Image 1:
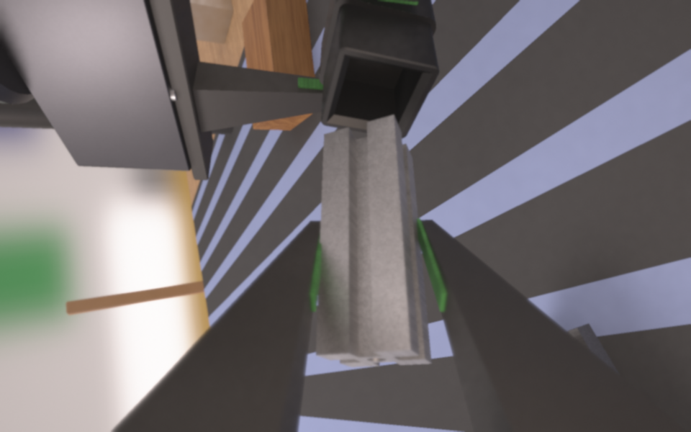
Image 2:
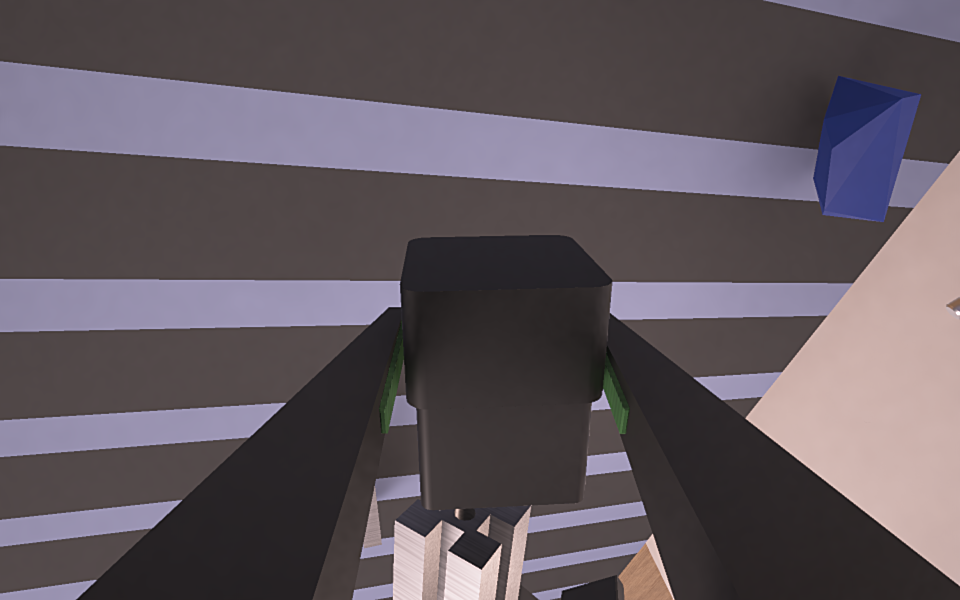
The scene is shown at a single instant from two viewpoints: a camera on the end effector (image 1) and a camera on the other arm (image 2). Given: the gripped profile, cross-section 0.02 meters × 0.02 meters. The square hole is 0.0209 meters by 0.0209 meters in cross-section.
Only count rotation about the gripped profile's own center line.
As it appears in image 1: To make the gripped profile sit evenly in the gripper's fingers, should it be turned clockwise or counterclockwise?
Clockwise

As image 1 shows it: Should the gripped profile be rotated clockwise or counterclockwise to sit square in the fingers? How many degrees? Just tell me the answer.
Clockwise, 20.9 deg

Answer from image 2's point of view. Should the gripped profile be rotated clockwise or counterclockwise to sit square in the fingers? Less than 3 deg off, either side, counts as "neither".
Counterclockwise
